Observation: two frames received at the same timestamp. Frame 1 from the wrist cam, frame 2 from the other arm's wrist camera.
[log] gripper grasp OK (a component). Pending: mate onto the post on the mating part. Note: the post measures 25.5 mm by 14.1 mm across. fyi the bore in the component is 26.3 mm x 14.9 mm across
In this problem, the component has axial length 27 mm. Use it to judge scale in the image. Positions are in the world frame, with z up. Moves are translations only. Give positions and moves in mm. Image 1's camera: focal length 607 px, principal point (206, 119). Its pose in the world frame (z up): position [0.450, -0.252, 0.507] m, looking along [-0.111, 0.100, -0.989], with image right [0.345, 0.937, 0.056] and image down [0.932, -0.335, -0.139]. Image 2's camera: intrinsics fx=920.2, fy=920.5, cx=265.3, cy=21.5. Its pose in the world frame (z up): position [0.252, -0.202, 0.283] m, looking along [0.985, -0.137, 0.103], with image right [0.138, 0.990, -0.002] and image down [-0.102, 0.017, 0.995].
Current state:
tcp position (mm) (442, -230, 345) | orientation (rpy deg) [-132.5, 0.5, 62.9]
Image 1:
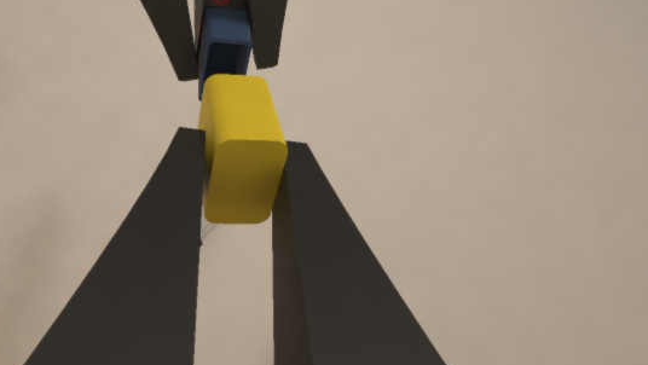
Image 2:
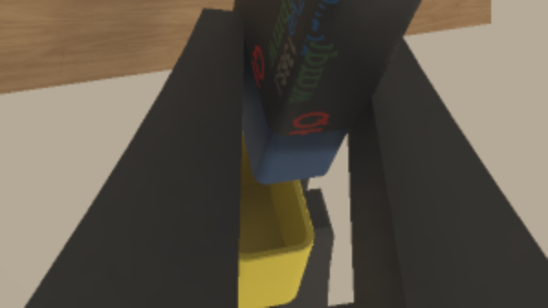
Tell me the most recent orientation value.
[-132.5, 0.5, 62.9]

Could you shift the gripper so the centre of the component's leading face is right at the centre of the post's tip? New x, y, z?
(426, -224, 327)

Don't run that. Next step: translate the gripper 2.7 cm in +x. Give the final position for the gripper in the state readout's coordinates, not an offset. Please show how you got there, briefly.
Now at (442, -230, 345)
Move by (27, 0, 0)
x: 442 + 27 = 469
y: -230 + 0 = -230
z: 345 + 0 = 345
Answer: (469, -230, 345)
